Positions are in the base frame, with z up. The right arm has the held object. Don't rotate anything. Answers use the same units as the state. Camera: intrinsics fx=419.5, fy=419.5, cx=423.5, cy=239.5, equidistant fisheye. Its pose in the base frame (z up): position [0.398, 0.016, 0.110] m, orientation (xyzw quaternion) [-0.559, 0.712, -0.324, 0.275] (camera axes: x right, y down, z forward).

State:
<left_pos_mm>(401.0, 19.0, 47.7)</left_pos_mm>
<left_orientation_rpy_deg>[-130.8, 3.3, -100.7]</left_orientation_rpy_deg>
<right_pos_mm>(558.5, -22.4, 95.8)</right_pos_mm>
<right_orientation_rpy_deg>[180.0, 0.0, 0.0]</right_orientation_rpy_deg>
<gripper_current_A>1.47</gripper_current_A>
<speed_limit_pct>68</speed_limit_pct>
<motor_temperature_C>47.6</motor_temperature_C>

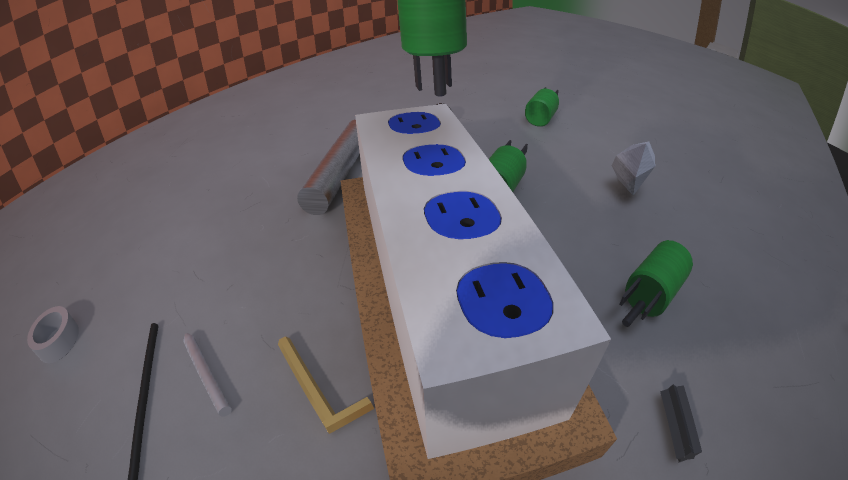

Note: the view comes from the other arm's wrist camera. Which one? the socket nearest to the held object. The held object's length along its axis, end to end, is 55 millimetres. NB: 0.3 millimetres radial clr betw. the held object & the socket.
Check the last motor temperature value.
47.6 C
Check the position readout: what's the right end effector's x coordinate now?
558.5
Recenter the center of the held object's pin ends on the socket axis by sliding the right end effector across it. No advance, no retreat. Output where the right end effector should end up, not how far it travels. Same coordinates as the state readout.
(558.6, -20.6, 95.8)
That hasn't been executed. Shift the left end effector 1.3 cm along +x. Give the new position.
(414.0, 19.0, 47.7)
